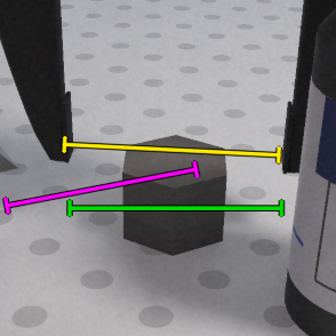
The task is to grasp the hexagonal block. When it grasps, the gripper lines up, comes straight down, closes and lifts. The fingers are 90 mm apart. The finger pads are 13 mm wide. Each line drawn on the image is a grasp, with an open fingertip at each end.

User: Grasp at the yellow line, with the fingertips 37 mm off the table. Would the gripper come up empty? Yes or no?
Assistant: Yes
